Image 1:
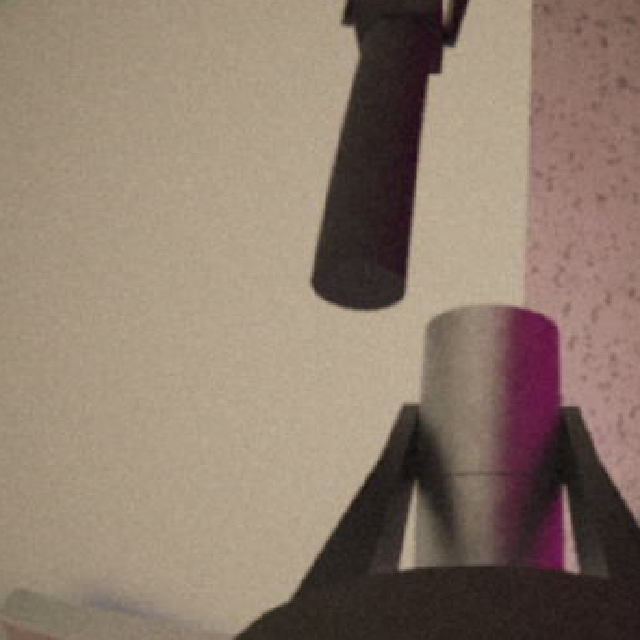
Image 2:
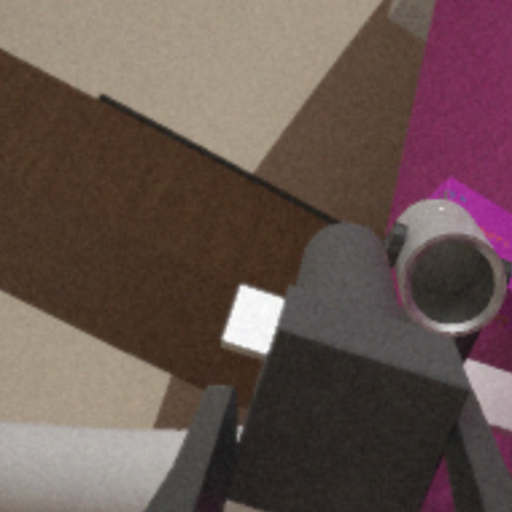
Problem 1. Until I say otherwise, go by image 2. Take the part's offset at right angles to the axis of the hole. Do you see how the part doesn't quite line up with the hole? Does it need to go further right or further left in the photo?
It needs to go further right.

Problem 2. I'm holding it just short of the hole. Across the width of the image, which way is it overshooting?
To the left.

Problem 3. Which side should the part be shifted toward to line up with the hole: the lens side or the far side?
the far side

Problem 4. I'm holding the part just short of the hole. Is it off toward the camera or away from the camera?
It's off toward the camera.

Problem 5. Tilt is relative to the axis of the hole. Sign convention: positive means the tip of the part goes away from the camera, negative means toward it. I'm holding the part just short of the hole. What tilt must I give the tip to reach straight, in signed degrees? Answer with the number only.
-2.3
